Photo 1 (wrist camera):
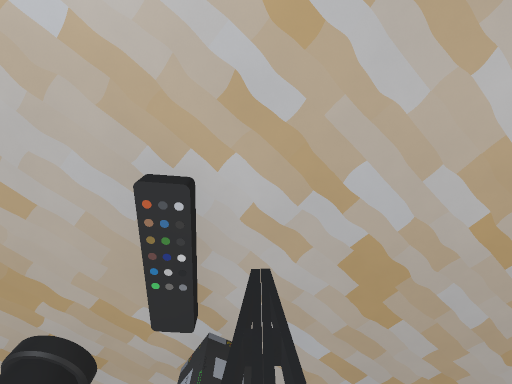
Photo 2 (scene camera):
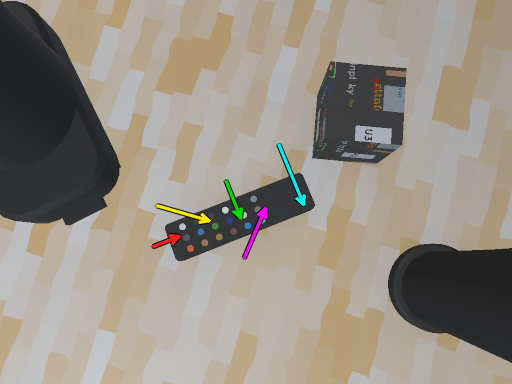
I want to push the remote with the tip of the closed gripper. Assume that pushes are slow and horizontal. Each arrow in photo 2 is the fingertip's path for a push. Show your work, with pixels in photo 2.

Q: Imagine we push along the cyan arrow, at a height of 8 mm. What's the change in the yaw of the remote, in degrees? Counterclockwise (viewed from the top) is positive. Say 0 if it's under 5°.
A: Center of mass: (240, 217)
Path: (279, 144) to (303, 204)
Looking along the push, its line passes 68 mm left of the center of mass.
Pushing on the left turns it clockwise.
Answer: -21
